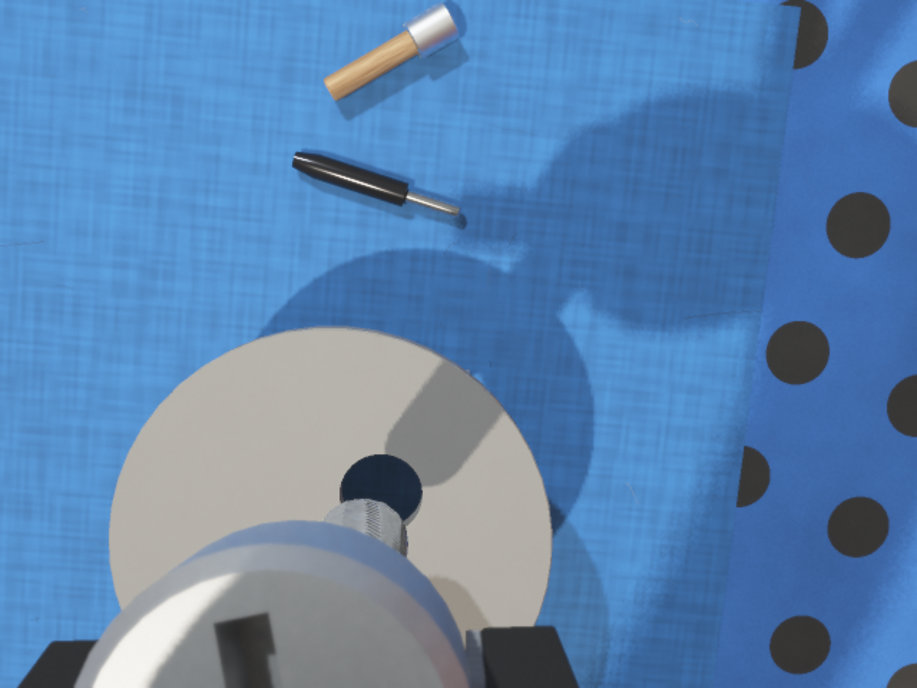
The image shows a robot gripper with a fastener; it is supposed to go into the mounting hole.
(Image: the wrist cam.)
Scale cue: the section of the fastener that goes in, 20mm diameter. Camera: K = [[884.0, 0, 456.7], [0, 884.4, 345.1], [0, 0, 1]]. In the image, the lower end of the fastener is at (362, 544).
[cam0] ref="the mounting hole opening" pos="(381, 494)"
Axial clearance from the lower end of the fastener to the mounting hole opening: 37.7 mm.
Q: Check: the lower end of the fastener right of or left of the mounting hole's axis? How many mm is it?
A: left, 2.1 mm
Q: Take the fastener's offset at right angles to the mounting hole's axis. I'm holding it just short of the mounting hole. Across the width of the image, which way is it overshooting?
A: To the left.
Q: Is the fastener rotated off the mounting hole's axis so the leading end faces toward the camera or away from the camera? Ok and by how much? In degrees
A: away, 9°
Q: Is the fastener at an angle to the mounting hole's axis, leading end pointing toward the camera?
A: no
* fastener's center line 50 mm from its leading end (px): (337, 601)
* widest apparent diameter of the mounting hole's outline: 83 px
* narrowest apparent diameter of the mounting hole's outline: 80 px
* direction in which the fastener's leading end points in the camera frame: [-0.03, 0.05, 1.00]
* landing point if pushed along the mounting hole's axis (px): (372, 493)
